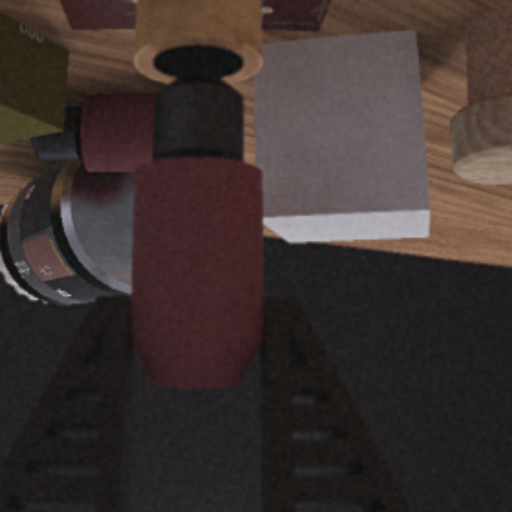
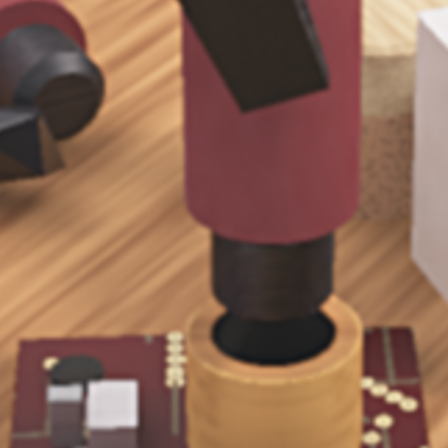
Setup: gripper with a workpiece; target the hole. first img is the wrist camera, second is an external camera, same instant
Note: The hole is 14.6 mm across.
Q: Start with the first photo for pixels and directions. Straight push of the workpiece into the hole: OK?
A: Yes. It's lined up and straight, so slide it straight in.

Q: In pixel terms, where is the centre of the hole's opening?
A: (198, 63)

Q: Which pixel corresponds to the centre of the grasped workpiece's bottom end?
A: (199, 87)

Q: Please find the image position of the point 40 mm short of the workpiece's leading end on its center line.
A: (196, 347)

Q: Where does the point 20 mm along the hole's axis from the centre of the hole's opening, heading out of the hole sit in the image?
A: (197, 185)

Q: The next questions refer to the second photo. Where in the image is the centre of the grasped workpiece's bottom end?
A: (272, 301)

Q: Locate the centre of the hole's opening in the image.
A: (273, 332)

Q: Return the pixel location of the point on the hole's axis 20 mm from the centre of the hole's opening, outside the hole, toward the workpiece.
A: (272, 184)

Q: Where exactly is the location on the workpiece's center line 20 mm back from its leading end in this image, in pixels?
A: (272, 151)

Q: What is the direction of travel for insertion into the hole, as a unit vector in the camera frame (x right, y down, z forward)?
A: [-0.06, 0.86, 0.51]

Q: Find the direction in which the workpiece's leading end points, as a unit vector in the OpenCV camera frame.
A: [-0.07, 0.86, 0.51]

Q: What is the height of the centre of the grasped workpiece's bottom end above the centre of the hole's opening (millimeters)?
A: 4.1 mm

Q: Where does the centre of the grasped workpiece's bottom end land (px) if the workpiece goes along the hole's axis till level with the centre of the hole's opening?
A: (273, 331)

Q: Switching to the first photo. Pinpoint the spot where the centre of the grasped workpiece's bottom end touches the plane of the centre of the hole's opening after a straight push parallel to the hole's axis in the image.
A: (199, 63)

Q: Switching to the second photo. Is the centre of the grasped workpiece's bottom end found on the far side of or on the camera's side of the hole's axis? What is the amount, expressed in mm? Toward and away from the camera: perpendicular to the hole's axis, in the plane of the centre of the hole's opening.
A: far side, 0.2 mm
